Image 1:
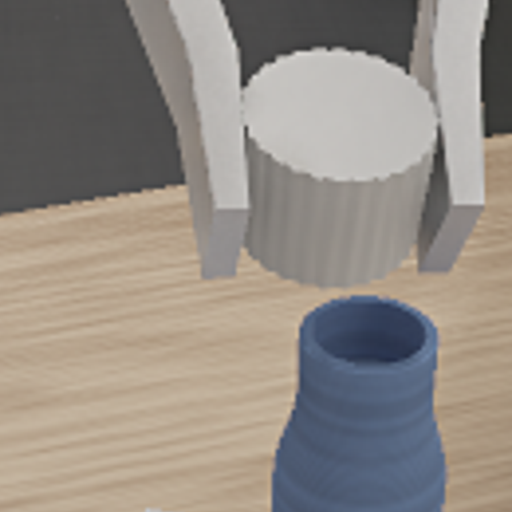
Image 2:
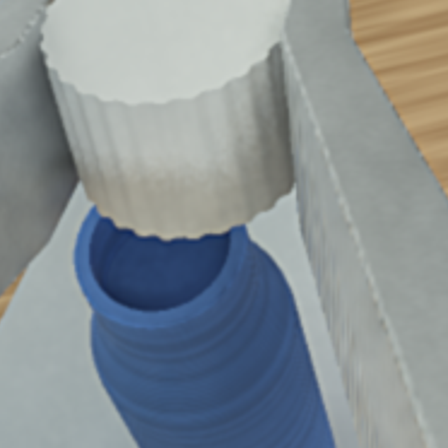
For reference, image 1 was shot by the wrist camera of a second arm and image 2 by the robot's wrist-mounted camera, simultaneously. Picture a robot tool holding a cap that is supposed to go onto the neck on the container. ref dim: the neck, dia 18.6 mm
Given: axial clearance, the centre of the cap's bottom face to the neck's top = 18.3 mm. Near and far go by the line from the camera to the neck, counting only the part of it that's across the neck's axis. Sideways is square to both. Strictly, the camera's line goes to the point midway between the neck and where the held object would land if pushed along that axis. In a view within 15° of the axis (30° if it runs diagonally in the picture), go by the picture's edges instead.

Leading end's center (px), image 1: (324, 219)
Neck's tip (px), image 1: (369, 331)
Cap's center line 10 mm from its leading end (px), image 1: (333, 161)
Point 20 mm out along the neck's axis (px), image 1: (377, 199)
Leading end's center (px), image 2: (198, 147)
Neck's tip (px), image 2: (159, 244)
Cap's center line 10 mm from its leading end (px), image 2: (181, 75)
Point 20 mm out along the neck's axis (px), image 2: (123, 158)
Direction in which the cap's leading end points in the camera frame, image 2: [0.05, 0.78, 0.62]
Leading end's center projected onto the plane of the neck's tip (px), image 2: (224, 227)
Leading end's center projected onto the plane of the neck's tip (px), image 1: (319, 342)
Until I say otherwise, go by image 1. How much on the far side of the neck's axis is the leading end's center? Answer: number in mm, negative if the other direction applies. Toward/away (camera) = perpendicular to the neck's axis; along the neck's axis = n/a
-3.0
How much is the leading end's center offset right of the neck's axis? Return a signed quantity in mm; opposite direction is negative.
-6.4
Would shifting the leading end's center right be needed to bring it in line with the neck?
Yes
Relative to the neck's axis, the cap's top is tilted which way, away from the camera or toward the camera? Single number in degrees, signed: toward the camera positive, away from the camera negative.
15
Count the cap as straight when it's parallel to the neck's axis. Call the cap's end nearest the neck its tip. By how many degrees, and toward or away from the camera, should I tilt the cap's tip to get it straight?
15 degrees, toward the camera.
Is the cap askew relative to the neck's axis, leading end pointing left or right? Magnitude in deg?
4° left
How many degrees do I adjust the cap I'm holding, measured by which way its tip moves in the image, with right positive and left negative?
4°
